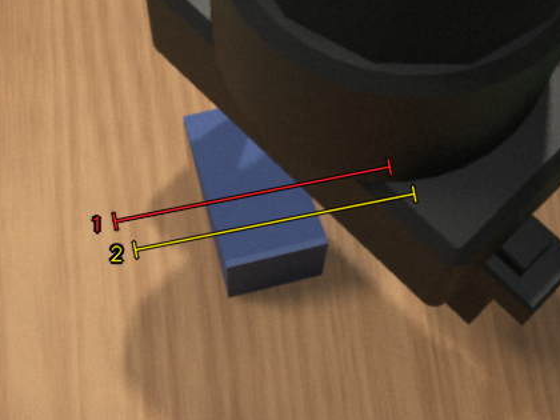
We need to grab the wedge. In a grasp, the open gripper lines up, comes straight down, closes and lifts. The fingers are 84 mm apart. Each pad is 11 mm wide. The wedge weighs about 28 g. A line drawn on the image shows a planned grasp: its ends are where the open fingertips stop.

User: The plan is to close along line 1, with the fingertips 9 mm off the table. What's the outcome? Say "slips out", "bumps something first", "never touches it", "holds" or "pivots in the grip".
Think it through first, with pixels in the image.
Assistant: Open fingertips: (115, 221) and (389, 166)
Way in: clear.
The fingers overlap it by 13 mm from their tips.
Width at the pads: 28 mm
Once gripped, the pads press on it head-on.
Weight: about 28 g
Center of mass: (258, 208), 5 mm horizontally from the middle of where it's gripped
The pads can hold that.
Answer: holds
